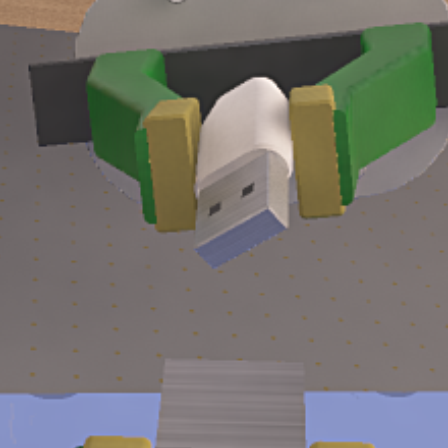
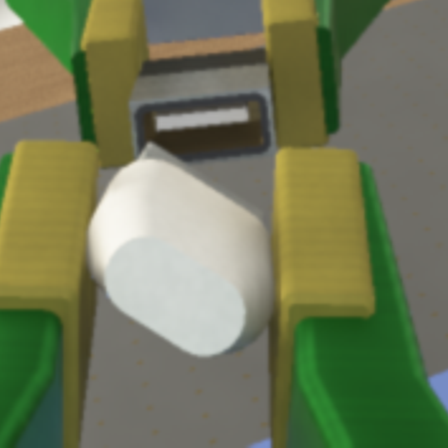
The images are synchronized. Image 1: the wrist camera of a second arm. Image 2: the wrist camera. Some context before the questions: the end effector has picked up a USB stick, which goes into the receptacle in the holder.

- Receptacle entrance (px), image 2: (202, 129)
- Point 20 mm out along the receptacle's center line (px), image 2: (197, 178)
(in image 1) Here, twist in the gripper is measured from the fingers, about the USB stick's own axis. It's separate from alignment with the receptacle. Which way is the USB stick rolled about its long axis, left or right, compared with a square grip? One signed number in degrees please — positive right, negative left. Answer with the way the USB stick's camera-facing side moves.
-30
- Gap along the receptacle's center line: 2.7 cm
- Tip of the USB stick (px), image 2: (194, 199)
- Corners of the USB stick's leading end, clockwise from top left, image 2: (149, 140), (265, 213), (238, 257), (122, 184)
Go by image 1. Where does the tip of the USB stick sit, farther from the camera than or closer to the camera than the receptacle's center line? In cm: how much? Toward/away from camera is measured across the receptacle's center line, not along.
0.0 cm
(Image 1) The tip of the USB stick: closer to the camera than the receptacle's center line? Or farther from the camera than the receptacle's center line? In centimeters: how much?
0.0 cm
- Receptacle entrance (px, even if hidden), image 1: (233, 386)
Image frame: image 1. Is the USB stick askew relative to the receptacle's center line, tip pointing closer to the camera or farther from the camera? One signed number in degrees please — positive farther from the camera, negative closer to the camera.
4
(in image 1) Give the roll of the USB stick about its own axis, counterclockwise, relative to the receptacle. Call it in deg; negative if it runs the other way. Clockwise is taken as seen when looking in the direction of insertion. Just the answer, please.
-38
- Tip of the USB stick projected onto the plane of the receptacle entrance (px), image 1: (234, 386)
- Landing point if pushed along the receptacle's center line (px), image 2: (202, 128)
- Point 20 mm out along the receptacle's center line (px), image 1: (238, 272)
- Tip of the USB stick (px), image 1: (240, 238)
